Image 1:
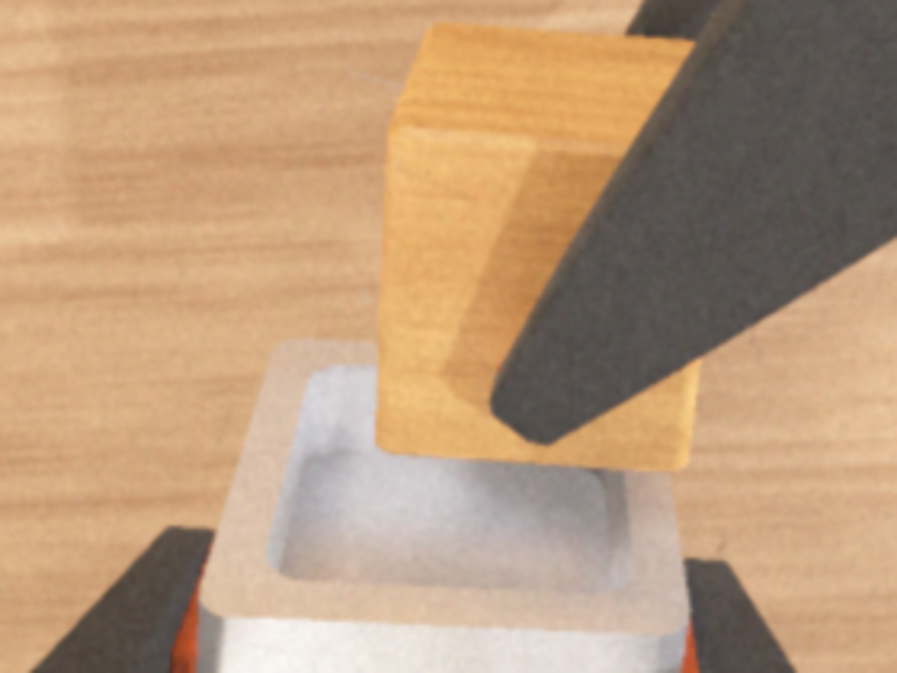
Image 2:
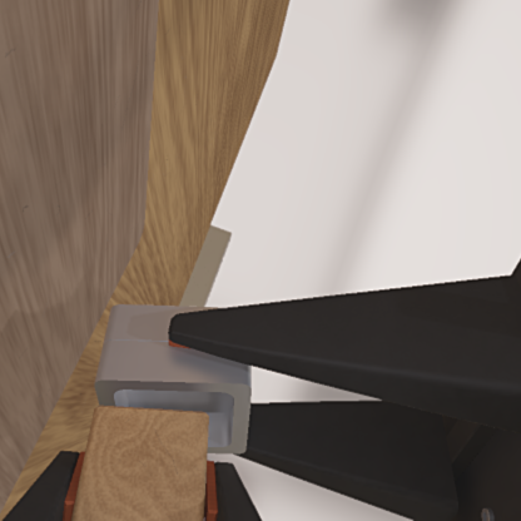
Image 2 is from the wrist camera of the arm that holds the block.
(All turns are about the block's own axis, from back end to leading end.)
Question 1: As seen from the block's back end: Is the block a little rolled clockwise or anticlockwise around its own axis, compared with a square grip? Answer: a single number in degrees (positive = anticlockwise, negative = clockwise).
3
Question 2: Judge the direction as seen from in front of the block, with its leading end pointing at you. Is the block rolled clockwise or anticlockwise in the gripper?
Clockwise
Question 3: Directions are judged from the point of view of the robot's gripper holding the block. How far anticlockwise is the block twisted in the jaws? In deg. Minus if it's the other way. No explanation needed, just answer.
3
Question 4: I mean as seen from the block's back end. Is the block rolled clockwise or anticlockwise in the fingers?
Anticlockwise
